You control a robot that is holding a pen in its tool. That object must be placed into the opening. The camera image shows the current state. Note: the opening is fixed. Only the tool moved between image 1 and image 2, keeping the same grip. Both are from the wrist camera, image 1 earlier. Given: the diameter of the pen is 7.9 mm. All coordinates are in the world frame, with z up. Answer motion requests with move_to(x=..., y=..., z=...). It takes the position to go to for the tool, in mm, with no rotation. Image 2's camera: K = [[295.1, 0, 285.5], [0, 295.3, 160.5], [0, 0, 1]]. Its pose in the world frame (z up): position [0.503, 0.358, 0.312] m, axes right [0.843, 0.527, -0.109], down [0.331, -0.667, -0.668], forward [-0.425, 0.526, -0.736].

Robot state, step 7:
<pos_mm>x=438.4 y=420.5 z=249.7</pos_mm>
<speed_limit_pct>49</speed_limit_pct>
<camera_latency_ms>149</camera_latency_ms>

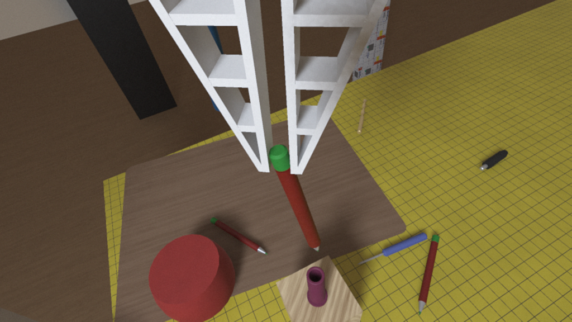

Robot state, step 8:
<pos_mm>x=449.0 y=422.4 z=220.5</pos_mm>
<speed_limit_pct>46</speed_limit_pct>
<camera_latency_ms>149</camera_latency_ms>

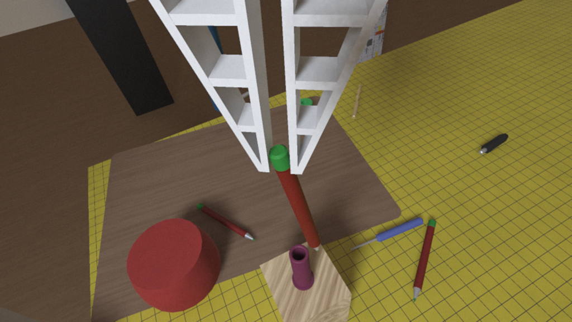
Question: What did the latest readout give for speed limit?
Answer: 46%
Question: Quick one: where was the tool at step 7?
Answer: x=438.4 y=420.5 z=249.7
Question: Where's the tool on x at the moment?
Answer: 449.0
